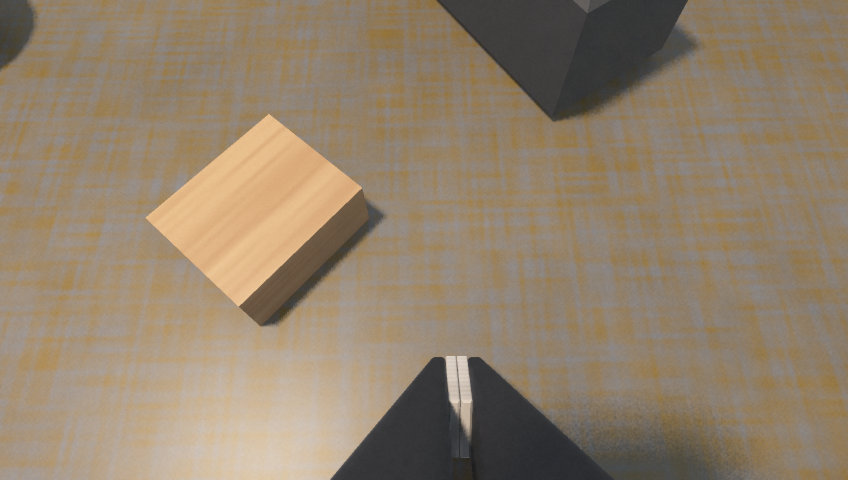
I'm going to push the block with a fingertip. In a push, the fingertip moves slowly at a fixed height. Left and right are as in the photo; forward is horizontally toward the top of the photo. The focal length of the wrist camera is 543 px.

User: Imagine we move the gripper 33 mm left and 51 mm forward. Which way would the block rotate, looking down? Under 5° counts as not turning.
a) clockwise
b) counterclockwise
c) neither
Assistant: b

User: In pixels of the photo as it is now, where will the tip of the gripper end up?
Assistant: [333, 194]

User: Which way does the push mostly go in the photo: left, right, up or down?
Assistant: up

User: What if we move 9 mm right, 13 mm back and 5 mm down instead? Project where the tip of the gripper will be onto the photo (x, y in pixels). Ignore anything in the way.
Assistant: [493, 440]

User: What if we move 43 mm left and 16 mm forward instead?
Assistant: [283, 317]
